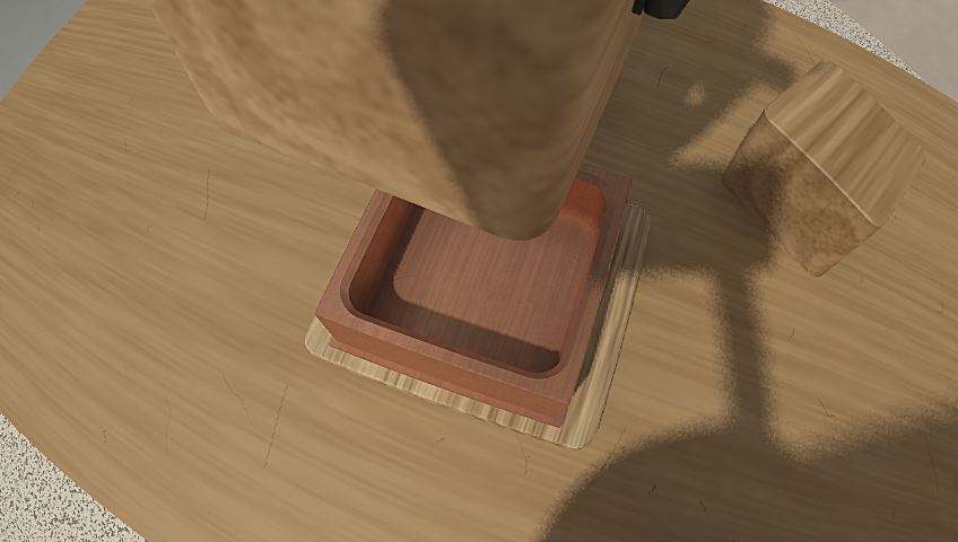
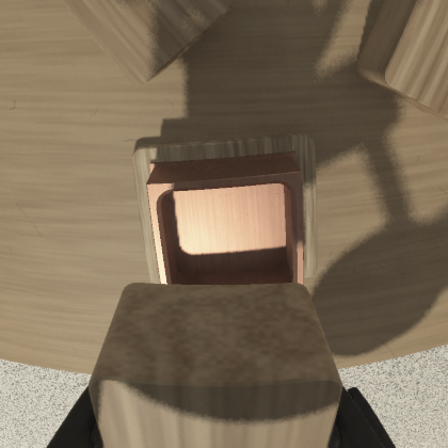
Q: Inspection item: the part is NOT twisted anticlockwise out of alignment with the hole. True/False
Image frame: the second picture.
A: True
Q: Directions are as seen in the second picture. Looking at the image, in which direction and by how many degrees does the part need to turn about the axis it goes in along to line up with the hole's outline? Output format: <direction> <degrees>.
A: counterclockwise 5
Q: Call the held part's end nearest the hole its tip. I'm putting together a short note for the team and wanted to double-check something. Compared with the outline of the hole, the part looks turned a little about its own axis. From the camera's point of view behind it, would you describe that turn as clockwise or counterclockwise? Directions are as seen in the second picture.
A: Clockwise
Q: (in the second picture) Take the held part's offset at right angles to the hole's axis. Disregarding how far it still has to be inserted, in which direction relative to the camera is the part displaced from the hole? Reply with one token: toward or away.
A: away
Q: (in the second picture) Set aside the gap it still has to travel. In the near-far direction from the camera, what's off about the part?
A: It's too far from the camera.
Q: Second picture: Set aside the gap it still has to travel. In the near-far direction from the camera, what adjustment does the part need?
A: Move it nearer the camera.
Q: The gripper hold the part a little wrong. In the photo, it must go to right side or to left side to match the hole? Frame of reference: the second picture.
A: Right side
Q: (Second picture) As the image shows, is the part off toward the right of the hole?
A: No
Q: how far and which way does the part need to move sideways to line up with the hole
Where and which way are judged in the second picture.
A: 6.8 mm right
